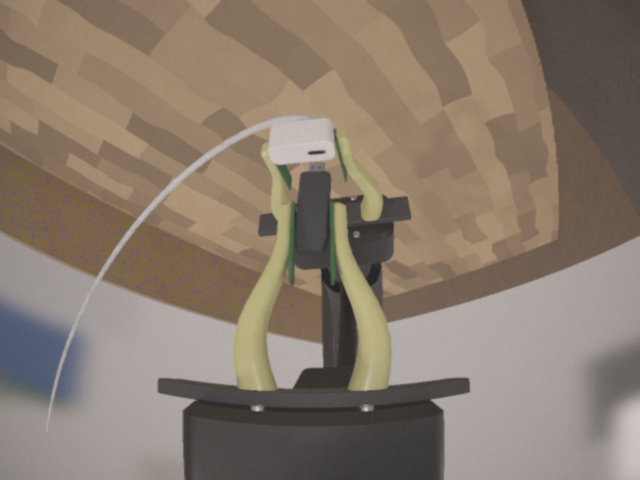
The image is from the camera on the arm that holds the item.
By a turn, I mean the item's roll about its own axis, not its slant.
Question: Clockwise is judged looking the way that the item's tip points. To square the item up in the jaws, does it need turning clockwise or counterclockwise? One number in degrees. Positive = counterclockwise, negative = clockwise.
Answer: -8
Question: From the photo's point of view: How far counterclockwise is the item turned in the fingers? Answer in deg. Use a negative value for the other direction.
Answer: 8
